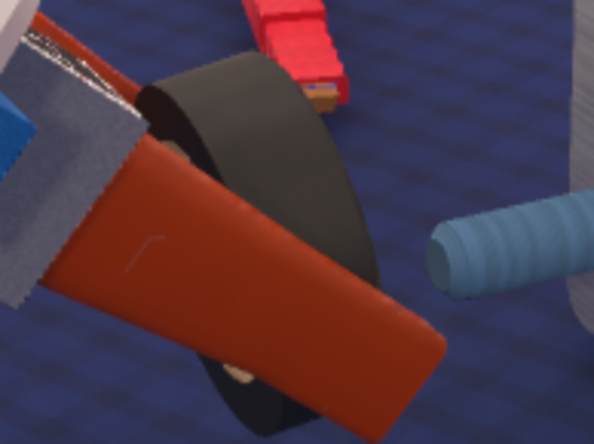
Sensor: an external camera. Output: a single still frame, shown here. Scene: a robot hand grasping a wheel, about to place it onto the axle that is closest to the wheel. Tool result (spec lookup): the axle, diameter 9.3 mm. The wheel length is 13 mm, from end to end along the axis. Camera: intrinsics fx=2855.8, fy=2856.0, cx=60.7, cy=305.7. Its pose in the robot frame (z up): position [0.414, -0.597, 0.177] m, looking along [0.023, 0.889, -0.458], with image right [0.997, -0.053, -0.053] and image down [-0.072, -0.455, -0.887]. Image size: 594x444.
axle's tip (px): (438, 265)
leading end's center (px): (311, 224)
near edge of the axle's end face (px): (449, 262)
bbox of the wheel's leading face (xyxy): [235, 48, 392, 397]
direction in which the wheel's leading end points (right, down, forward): [0.93, -0.32, 0.19]
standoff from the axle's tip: 14 mm
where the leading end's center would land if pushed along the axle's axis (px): (421, 200)
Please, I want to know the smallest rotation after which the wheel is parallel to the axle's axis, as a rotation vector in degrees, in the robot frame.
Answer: [-3, 8, 2]
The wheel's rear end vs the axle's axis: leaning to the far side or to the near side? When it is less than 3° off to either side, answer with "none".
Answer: far side
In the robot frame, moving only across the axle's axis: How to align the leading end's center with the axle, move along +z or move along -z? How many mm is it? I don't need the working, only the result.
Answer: -z, 6 mm
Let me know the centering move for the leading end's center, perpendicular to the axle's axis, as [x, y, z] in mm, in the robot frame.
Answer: [1.3, -4.0, -6.4]
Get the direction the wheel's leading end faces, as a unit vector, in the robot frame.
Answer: [0.95, 0.27, 0.15]
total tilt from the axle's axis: 9°
